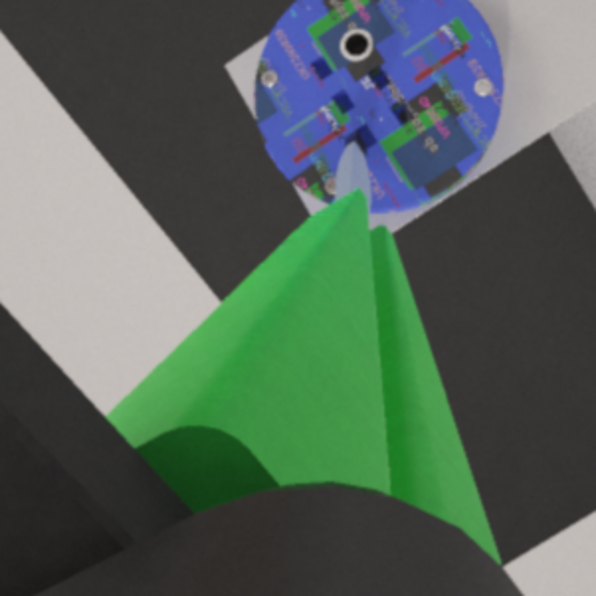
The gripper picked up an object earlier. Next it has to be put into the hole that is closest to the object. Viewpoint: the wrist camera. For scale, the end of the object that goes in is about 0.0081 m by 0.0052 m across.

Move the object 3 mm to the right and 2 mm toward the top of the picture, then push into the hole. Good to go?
No. Tilt the object's back end 10° to the left and 28° toward the top of the picture, pivoting on its leading end. Twist it 3° anticlockwise, as seen from its back end. Then make that move, and push it straight in.
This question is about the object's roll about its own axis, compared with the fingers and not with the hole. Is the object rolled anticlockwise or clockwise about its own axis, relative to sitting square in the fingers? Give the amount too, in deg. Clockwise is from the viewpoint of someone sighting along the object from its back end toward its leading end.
0°
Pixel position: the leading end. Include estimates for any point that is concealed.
x=356, y=140
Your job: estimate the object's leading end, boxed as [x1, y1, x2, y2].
[345, 129, 367, 152]
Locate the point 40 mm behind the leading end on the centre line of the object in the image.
x=354, y=179
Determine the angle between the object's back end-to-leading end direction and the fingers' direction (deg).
0°
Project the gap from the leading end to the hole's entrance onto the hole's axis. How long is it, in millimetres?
Hard to tell at this size: about 0 to 6 mm. A closer look would settle it.
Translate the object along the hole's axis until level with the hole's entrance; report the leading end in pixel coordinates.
x=357, y=141
